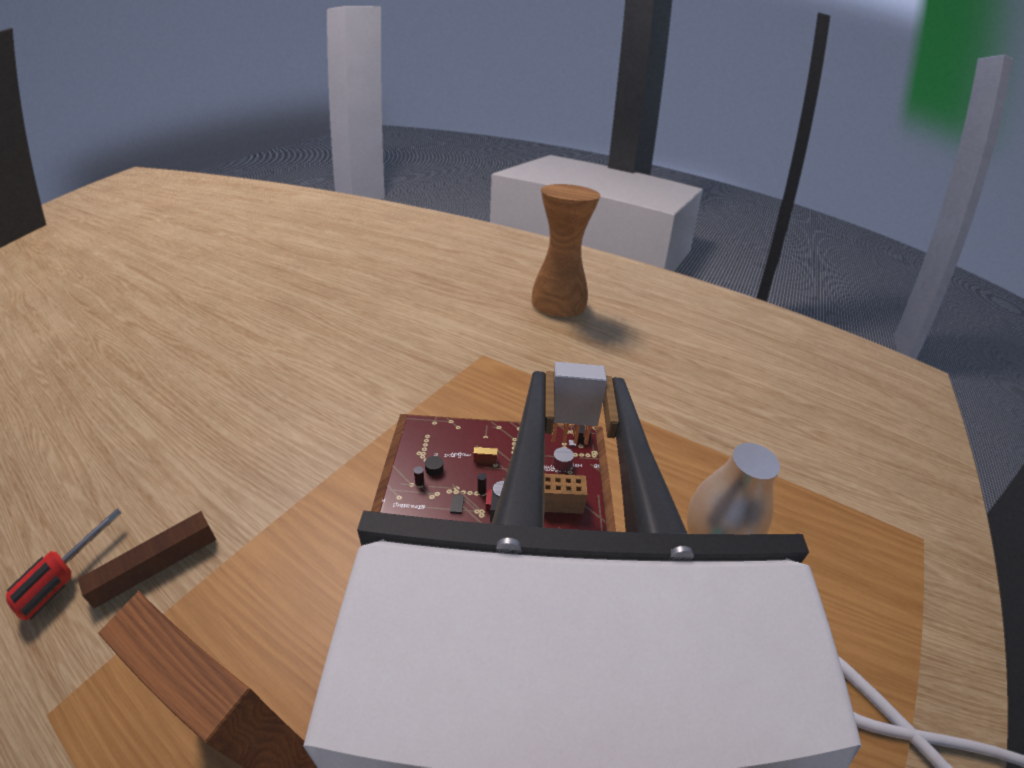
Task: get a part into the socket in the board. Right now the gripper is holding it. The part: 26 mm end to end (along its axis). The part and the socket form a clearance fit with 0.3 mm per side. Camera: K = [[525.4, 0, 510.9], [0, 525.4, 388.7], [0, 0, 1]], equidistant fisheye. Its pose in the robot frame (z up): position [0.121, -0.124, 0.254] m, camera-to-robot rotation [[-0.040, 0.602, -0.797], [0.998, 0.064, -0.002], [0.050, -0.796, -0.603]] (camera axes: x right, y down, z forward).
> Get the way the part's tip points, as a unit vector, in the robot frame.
[0.04, -0.01, -1.00]
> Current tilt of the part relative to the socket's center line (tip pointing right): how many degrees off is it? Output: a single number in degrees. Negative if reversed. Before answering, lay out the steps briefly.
Tip at (569, 438)
20 mm back along its center line: (577, 387)
If it were straight, that would be at (577, 389)
The difference has a component of 0.2 px right
At about 3.34 px/mm, that's 0.2 / 3.34 = 0.1 mm
Its top leans asin(0.1 / 20) = 0° that way
Answer: 0
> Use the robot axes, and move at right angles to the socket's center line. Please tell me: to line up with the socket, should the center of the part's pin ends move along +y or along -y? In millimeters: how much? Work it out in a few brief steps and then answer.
Move right ≈ 0.6 mm, along [0.16, 0.99, 0.00]
Move farther from the camera ≈ -4.3 mm, along [-0.99, 0.16, 0.00]
y: 0.6 × 0.99 + -4.3 × 0.16 = -0.1 mm
Answer: -y, 0.1 mm
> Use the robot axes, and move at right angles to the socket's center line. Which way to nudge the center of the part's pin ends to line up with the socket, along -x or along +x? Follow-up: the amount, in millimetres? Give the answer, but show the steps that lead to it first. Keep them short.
Move right ≈ 0.6 mm, along [0.16, 0.99, 0.00]
Move farther from the camera ≈ -4.3 mm, along [-0.99, 0.16, 0.00]
x: 0.6 × 0.16 + -4.3 × -0.99 = 4.4 mm
Answer: +x, 4.4 mm
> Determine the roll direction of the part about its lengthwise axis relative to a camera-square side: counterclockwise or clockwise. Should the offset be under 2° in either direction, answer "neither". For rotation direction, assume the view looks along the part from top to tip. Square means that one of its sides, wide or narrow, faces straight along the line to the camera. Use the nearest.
Counterclockwise
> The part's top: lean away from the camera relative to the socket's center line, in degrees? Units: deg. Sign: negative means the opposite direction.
2
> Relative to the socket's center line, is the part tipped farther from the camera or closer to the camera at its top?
Farther
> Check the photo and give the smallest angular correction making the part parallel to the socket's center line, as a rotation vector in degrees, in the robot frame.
[1, 2, 0]
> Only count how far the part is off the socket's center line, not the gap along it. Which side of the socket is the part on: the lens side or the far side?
the far side
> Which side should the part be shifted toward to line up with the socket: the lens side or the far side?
the lens side
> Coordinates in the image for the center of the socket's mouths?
(563, 484)
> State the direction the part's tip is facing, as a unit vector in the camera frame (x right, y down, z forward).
[-0.06, 0.82, 0.57]
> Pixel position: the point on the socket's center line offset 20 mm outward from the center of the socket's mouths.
(570, 440)
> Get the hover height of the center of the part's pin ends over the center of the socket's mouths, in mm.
16.9 mm
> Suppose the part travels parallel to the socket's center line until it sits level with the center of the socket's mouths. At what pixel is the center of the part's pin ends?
(563, 474)
